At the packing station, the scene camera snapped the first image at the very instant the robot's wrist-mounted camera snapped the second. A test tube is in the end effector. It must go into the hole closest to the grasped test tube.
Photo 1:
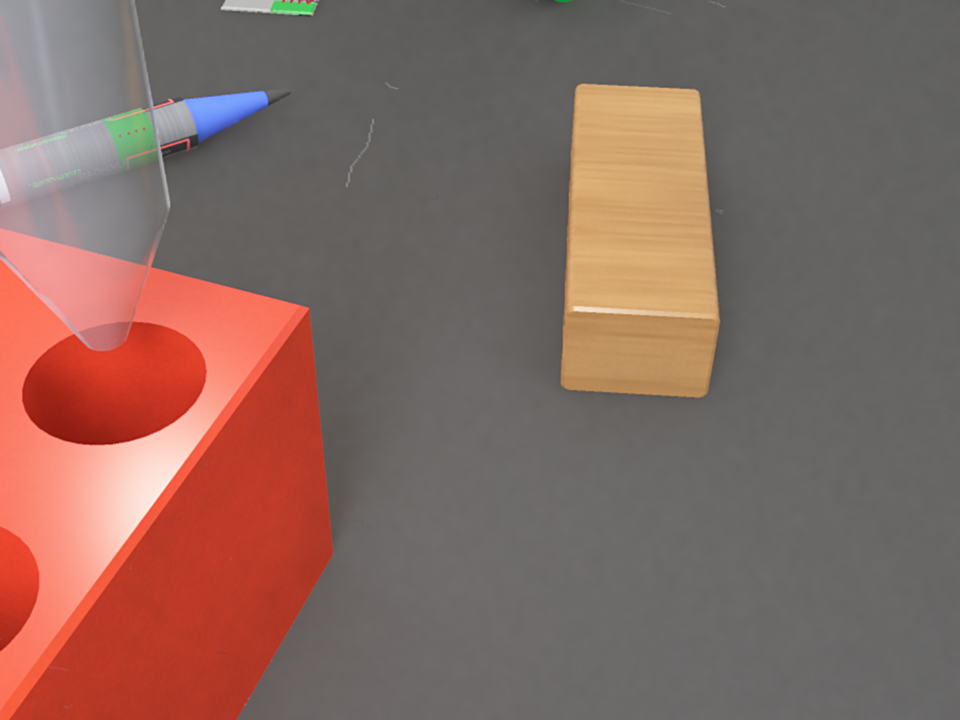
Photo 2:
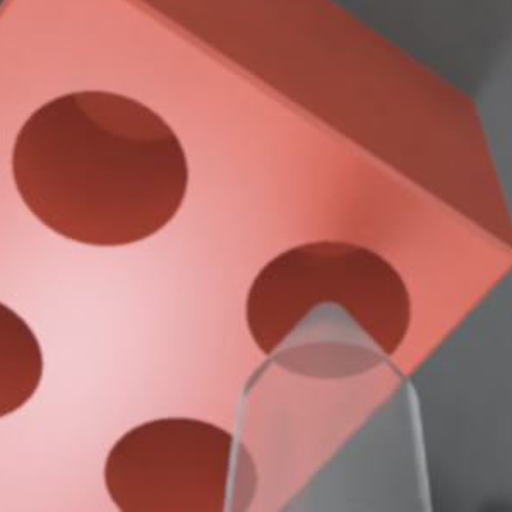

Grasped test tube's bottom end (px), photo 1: (105, 336)
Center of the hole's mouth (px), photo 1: (115, 380)
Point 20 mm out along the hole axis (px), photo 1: (91, 281)
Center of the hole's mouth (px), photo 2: (328, 312)
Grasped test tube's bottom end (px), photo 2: (327, 319)
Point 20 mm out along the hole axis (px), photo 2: (328, 387)
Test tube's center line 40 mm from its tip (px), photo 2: (327, 500)
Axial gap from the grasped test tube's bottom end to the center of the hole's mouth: 6.5 mm
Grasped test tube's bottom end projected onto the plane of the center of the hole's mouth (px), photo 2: (327, 296)
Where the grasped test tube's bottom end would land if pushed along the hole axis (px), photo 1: (113, 367)
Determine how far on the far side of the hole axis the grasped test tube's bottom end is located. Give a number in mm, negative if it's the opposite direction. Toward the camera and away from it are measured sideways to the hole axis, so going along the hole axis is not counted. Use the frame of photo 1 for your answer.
3.1
